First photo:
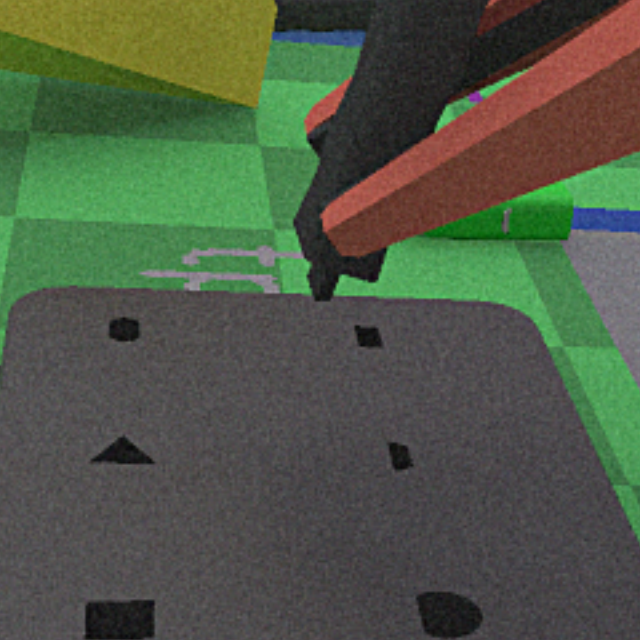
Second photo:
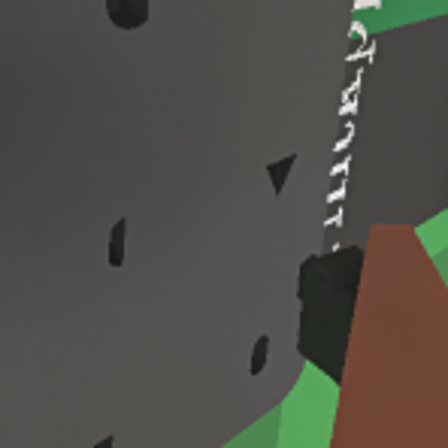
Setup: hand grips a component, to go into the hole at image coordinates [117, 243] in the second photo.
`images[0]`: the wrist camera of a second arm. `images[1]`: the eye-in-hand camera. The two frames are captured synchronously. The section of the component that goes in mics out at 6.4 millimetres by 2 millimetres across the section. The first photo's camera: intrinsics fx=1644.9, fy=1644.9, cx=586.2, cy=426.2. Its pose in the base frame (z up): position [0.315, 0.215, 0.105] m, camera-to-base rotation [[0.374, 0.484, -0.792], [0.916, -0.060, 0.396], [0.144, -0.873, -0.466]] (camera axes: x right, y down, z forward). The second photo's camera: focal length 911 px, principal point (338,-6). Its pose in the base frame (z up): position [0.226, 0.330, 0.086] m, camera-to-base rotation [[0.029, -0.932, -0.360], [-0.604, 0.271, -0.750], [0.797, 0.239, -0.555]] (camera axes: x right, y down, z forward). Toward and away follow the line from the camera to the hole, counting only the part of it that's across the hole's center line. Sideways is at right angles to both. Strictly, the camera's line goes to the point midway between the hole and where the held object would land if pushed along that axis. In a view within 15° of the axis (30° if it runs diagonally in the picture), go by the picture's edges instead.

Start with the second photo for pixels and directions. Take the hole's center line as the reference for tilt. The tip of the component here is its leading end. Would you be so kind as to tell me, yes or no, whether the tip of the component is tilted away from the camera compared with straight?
Yes

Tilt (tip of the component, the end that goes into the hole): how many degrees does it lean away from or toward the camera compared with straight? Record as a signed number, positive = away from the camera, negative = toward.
12.5°

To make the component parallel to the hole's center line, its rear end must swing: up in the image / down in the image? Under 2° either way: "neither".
up

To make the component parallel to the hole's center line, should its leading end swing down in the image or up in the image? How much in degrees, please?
10.3° down

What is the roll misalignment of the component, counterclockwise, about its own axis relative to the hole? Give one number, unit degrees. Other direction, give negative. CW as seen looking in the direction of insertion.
+2.3

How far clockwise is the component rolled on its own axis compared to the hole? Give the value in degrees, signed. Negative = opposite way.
-2.3

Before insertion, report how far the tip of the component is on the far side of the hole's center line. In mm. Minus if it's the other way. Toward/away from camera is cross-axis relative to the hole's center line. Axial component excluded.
+8.3

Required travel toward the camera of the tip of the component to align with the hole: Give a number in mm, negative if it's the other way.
+8.3

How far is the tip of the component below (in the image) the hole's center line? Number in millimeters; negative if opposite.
-7.1

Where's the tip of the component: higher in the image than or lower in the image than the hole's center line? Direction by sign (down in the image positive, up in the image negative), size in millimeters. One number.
-7.1
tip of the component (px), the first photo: (318,290)
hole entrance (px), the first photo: (400,456)
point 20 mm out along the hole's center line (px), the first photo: (416,300)
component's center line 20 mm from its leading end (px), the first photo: (384,124)
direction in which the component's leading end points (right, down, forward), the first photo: [-0.40, 0.84, 0.37]
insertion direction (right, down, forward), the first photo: [-0.14, 0.87, 0.47]
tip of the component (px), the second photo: (305,278)
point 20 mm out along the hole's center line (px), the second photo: (236,314)
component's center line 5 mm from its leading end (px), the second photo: (329,300)
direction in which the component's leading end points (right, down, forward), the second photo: [-0.60, -0.27, 0.75]
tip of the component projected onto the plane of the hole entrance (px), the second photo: (182,213)
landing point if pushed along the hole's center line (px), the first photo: (306,456)

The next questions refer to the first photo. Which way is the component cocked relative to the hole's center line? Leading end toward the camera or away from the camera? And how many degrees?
3.0° toward

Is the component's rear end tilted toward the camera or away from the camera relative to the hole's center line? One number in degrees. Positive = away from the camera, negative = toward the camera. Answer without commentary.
+3.0

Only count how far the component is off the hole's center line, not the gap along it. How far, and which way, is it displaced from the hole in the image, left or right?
10.8 mm left

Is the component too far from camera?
No

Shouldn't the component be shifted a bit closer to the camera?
No
